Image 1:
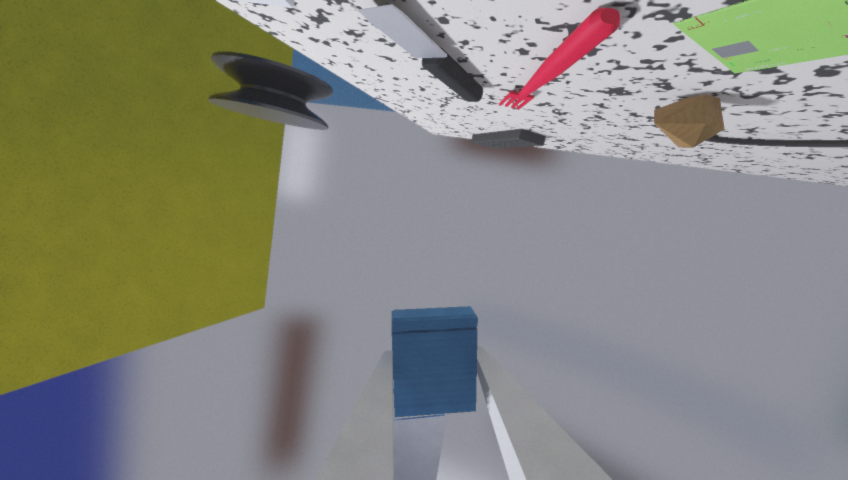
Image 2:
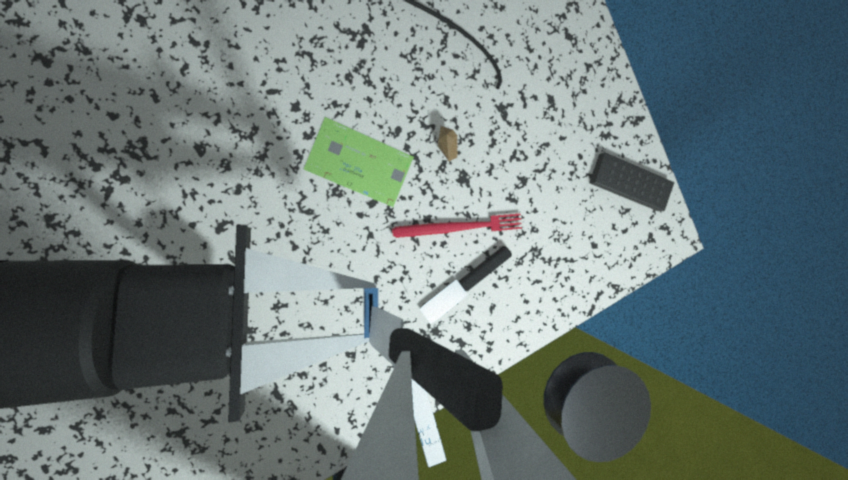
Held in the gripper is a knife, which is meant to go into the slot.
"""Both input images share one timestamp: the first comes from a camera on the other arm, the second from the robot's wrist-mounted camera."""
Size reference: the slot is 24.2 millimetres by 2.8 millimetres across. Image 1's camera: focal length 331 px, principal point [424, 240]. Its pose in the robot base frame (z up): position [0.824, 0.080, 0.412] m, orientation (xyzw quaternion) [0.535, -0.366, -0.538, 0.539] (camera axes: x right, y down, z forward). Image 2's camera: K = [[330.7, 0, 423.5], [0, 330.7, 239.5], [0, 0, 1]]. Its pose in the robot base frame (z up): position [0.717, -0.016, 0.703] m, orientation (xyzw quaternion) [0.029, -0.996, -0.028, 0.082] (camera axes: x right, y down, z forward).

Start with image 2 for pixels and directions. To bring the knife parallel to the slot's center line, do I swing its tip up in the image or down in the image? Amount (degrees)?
4° down
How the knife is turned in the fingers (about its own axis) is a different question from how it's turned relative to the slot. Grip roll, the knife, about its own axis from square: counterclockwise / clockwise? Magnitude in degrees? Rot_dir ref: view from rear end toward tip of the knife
6° clockwise
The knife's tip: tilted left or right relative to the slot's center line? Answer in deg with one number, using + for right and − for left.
-14
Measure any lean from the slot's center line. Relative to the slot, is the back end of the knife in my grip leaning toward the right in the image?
Yes
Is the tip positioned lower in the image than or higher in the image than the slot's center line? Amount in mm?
6.4 mm lower
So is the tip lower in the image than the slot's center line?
Yes
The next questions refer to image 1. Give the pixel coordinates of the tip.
[418, 417]
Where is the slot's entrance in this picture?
[434, 405]
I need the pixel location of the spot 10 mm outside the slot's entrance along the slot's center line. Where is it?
[434, 428]
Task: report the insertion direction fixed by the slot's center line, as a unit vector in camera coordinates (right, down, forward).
[-0.01, -0.98, -0.19]
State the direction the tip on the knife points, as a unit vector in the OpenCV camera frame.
[0.09, -0.91, -0.41]
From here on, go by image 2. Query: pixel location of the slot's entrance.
[371, 312]
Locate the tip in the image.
[371, 324]
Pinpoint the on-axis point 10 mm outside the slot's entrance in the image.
[371, 314]
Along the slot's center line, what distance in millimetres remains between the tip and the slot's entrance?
4.5 mm
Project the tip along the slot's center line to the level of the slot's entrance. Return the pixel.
[370, 323]
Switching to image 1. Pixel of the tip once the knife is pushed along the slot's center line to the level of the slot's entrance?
[417, 407]
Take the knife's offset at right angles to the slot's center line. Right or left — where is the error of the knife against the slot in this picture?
Left
